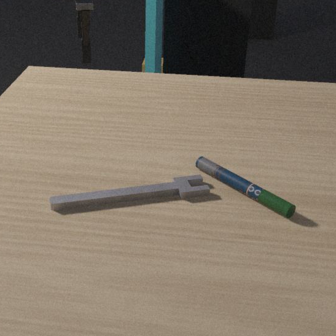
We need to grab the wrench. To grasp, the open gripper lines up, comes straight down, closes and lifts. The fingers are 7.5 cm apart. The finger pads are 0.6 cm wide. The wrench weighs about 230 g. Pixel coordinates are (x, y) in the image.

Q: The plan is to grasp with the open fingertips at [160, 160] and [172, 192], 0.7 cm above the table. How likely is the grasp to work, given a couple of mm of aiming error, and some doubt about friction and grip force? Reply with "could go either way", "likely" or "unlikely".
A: could go either way
